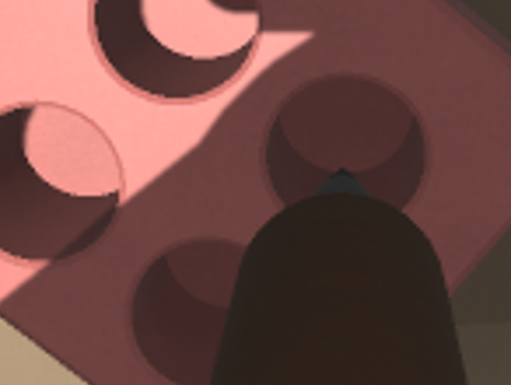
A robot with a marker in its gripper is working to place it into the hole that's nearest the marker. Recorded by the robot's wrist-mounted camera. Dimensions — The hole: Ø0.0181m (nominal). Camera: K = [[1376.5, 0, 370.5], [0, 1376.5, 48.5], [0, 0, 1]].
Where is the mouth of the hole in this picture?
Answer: [345, 157]

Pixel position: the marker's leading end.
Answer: [342, 176]

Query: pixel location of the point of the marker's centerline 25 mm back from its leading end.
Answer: [341, 240]

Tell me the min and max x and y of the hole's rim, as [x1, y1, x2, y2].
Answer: [265, 78, 425, 234]

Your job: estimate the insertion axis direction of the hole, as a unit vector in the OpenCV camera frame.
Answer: [-0.02, -0.15, 0.99]

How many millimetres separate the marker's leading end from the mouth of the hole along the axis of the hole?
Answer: Unclear when looking along the axis: roughly 0 to 15 mm. A look from the side would settle it.

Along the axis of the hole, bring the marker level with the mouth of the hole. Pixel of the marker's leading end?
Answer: [342, 172]

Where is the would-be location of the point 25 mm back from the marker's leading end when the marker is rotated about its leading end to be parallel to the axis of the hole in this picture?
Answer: [341, 240]

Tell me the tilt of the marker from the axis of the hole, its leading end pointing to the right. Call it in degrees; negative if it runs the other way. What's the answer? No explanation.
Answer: 0

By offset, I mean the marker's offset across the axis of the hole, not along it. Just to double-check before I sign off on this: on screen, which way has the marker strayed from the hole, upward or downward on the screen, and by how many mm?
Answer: Downward, 2 mm

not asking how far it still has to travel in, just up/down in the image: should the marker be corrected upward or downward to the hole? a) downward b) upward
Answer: b
